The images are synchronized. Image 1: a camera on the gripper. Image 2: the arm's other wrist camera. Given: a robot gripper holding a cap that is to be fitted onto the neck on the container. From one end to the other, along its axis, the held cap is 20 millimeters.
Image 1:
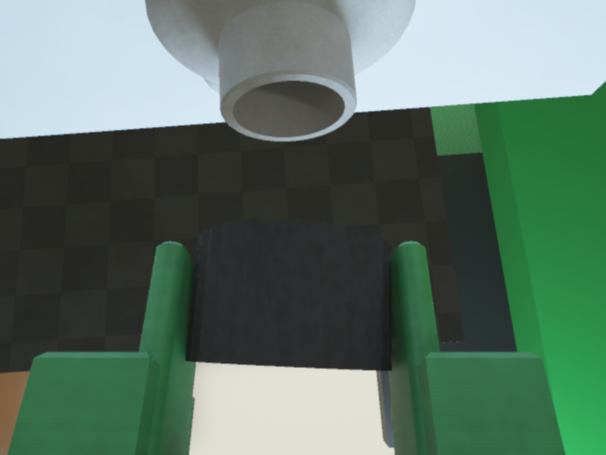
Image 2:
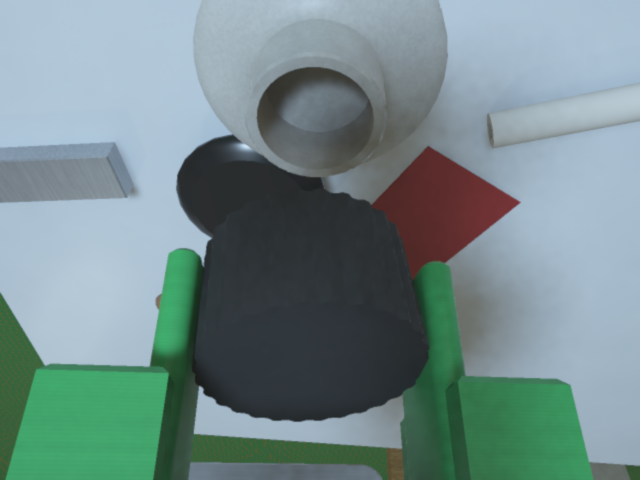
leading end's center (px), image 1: [295, 246]
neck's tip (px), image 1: [289, 112]
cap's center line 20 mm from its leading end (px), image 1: [288, 364]
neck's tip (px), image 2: [315, 122]
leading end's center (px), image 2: [305, 263]
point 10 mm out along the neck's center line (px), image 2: [312, 152]
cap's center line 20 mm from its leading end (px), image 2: [312, 370]
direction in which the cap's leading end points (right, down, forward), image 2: [-0.07, -0.73, 0.68]
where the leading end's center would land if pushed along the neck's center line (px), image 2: [313, 155]
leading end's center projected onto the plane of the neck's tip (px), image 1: [285, 91]

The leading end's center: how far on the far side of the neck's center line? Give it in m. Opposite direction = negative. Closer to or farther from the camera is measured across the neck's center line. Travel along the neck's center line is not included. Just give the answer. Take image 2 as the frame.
0.0081

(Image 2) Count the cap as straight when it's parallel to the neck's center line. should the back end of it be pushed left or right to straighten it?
left
